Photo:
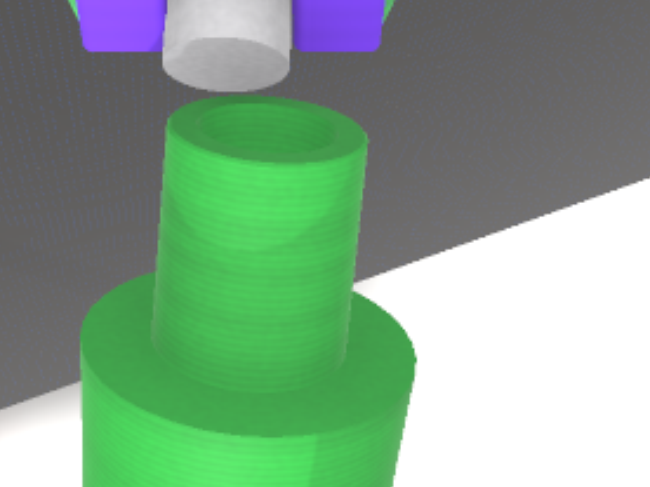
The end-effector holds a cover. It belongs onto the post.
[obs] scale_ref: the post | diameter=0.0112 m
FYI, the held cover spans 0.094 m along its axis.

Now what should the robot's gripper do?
Tilt the cover's tail end 3 deg right and 42 deg closer to the camera, pivoting on its leading end. Move the cover 3.8 mm left. Then slide it straight on.
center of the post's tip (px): (225, 65)
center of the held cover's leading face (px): (267, 126)
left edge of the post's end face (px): (162, 63)
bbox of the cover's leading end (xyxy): [167, 94, 368, 164]
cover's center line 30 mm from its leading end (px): (239, 444)
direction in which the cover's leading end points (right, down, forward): [0.08, -0.98, -0.19]
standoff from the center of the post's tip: 5.6 mm
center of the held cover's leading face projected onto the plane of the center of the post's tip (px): (269, 66)
